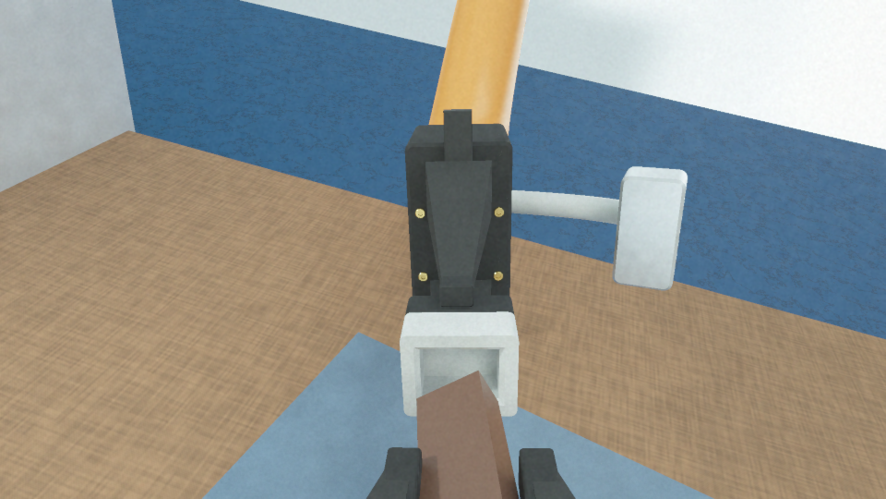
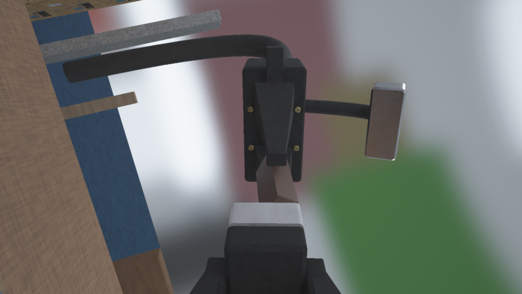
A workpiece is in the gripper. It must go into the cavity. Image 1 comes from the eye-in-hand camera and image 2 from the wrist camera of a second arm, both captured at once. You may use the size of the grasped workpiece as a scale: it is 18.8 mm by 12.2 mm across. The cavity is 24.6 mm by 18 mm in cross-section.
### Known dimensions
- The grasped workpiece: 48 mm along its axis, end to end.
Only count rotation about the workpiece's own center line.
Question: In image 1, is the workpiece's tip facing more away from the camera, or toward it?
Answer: Away

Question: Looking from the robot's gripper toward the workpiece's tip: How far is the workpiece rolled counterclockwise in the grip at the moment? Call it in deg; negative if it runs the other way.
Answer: 26.1

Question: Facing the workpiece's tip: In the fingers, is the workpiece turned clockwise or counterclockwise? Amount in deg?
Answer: Clockwise, 26.1°

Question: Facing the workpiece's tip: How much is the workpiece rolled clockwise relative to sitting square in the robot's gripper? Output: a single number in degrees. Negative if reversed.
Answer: 26.1

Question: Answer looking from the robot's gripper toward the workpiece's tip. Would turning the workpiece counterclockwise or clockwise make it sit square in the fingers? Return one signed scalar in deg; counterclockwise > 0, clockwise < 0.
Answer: -26.1
